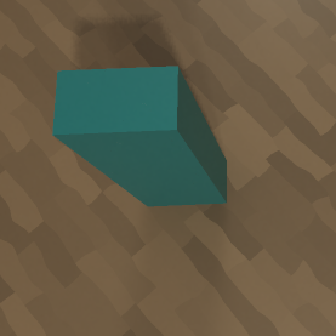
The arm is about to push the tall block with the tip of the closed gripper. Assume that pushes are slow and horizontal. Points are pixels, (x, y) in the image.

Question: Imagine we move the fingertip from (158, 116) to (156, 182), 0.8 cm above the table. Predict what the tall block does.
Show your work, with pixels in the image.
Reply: In the image, it goes mostly down.
The center of mass is at (159, 150). Projected to the push's height, it's at (184, 179).
The push's line passes left of the center of mass.
Pushing down, left of the center of mass, turns it counterclockwise.
Answer: It slides, and turns counterclockwise by about 45° (seen from above).
